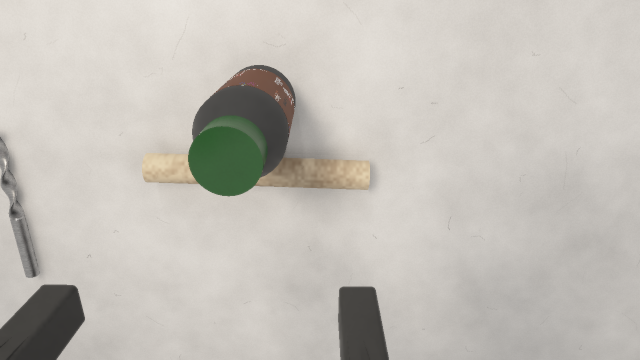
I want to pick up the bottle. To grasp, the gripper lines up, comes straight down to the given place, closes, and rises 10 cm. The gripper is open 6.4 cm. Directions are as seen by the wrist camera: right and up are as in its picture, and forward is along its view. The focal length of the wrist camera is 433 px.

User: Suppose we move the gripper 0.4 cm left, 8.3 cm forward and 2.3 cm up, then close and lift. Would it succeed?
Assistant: No
